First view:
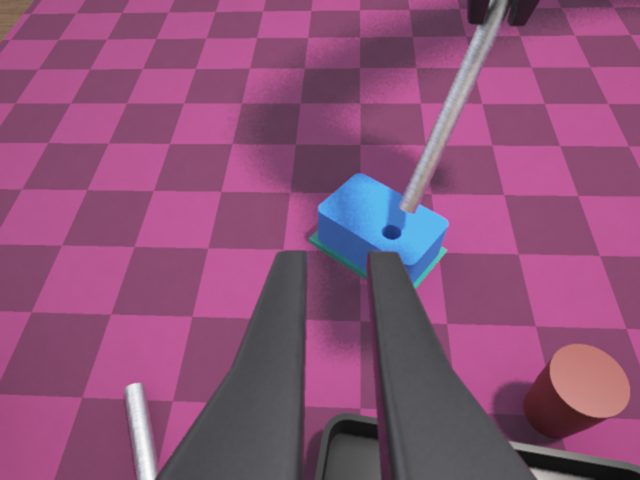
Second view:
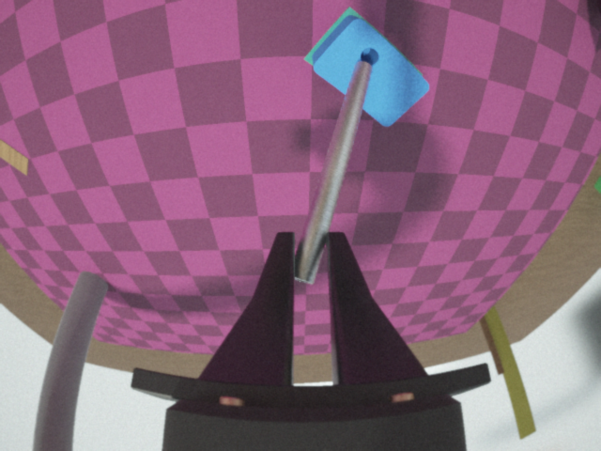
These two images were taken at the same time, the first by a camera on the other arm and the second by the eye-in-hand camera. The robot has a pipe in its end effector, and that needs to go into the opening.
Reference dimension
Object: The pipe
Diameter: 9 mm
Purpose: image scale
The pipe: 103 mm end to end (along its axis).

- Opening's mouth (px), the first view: [391, 231]
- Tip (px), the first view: [406, 209]
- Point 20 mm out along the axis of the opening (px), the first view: [397, 204]
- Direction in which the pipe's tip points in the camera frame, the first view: [-0.33, 0.86, 0.39]
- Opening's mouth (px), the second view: [369, 57]
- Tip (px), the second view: [363, 68]
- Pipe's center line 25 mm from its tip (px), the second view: [353, 103]
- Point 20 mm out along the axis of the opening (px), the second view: [379, 67]
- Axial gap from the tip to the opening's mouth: 13 mm
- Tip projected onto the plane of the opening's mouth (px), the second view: [358, 61]
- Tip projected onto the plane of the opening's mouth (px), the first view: [402, 227]
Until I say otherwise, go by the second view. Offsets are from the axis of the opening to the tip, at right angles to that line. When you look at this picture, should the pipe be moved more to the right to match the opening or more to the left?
right
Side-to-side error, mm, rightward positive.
-6 mm
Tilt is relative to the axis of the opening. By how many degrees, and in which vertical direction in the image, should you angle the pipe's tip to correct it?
25° down
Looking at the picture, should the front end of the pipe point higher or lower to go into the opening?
lower
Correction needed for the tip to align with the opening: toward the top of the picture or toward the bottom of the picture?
Up
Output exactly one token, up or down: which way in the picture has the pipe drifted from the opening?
down
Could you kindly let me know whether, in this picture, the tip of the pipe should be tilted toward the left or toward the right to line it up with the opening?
The tip should be tilted toward the left.
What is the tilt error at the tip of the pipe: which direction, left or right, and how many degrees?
Right, 17°
